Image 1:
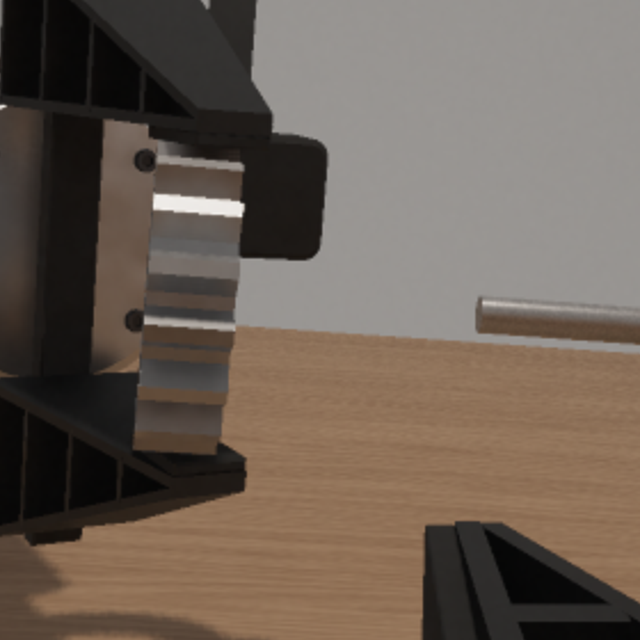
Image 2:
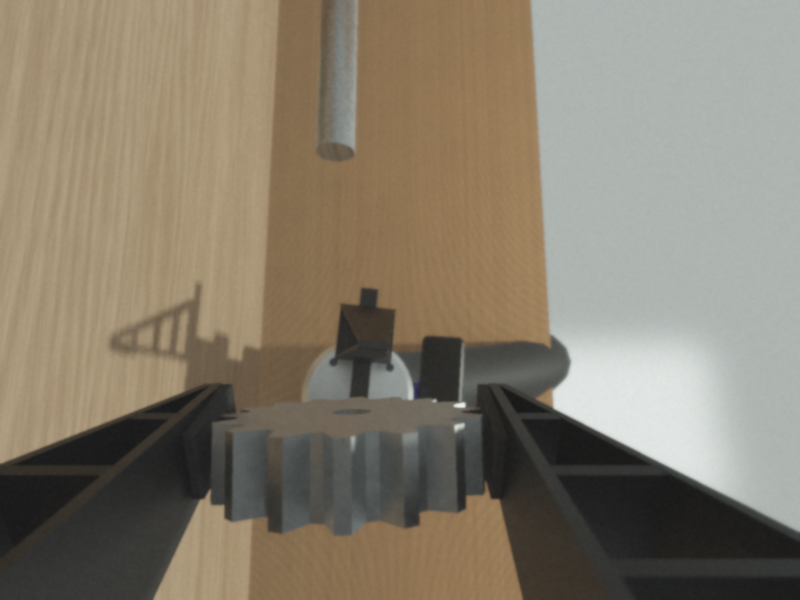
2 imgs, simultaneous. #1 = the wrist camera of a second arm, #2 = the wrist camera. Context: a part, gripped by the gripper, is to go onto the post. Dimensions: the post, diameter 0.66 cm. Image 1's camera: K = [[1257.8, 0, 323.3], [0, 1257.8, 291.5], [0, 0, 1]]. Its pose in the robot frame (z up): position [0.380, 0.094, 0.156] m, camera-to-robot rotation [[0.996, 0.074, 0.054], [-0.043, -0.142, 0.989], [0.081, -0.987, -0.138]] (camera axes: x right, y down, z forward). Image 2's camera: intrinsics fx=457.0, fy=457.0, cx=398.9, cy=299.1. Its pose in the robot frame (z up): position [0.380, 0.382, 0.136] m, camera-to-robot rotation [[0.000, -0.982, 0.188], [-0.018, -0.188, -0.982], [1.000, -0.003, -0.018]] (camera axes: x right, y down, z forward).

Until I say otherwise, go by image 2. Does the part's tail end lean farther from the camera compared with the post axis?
Yes
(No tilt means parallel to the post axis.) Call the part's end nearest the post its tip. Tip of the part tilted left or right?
Left
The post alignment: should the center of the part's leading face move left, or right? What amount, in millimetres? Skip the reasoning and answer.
Left, 4 mm
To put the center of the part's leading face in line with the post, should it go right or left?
Left
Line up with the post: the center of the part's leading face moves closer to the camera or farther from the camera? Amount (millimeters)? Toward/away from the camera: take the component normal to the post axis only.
Closer, 16 mm
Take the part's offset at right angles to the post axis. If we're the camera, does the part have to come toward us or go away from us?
toward us
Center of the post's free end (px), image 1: x=478, y=314
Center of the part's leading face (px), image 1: x=225, y=300
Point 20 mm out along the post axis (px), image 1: x=365, y=305
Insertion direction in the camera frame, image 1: [1.00, 0.07, 0.06]
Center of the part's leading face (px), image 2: x=351, y=411
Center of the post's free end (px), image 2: x=335, y=152
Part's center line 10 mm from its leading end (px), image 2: x=352, y=466
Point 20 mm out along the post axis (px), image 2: x=332, y=265
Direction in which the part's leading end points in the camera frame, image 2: [-0.02, -0.99, 0.10]
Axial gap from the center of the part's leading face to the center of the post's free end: 44 mm
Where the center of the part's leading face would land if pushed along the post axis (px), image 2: x=355, y=192
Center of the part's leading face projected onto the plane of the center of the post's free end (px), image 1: x=497, y=320
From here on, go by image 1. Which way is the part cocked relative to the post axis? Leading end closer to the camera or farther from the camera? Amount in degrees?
Farther, 5.0°
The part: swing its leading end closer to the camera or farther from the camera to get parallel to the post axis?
Closer
